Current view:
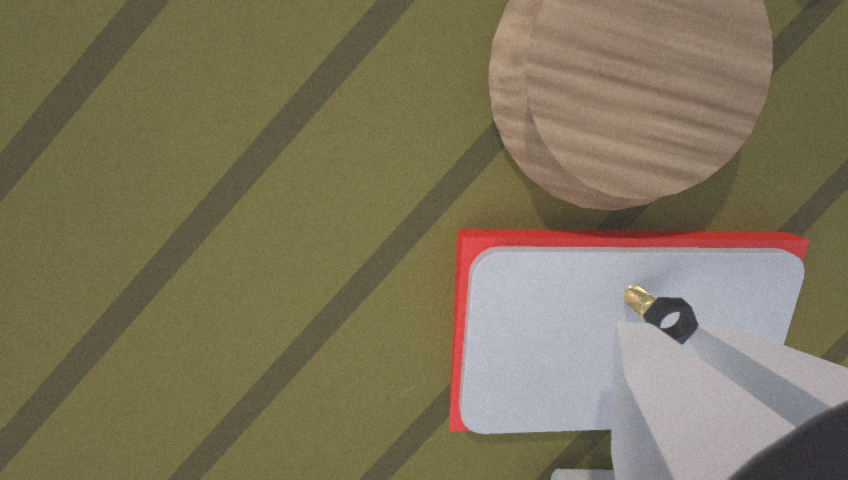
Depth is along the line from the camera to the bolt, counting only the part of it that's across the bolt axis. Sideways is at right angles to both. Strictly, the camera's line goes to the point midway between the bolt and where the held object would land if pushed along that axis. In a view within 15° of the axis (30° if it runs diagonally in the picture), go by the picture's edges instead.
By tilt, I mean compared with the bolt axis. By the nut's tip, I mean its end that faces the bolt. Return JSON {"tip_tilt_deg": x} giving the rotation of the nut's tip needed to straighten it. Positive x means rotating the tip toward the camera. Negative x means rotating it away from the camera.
{"tip_tilt_deg": 4.1}

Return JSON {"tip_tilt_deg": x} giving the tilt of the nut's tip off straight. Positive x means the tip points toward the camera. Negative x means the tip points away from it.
{"tip_tilt_deg": -4.1}

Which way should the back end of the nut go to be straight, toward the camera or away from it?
Away from the camera, by 4.1°.

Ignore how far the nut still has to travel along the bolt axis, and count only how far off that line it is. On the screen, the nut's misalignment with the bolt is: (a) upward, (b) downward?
(a) upward

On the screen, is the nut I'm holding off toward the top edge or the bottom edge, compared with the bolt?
top

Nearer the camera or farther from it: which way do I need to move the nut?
Farther from it.
